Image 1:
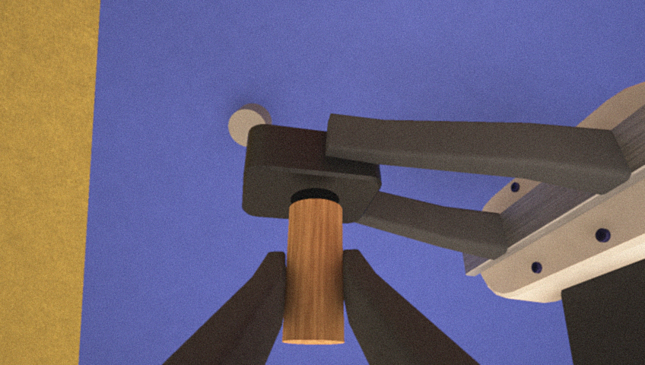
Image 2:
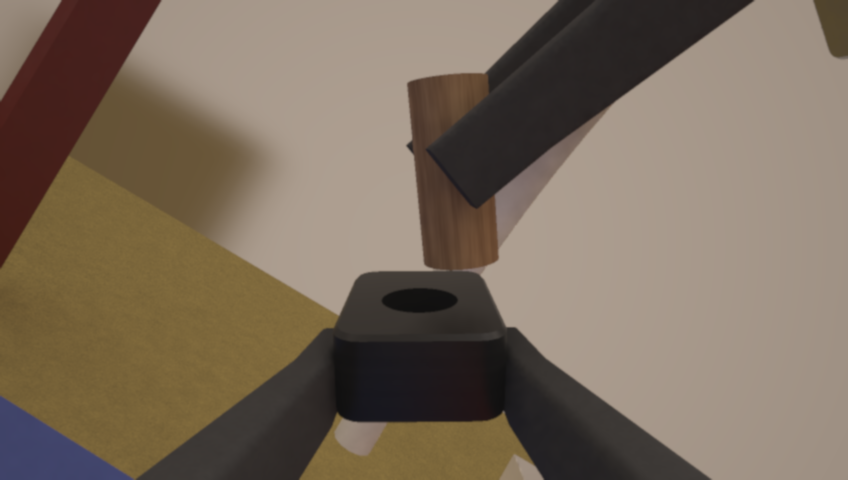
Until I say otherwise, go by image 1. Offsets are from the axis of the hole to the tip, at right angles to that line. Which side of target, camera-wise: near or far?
Near.
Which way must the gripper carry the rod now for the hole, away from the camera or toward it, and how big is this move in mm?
Away from the camera, 10 mm.
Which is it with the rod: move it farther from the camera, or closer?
Move it farther from the camera, 10 mm.
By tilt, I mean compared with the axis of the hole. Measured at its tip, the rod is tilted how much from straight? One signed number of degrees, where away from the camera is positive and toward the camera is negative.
-5°
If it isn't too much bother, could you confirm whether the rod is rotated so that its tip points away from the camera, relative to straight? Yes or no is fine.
No
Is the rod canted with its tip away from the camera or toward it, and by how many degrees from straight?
Tip toward the camera, 5°
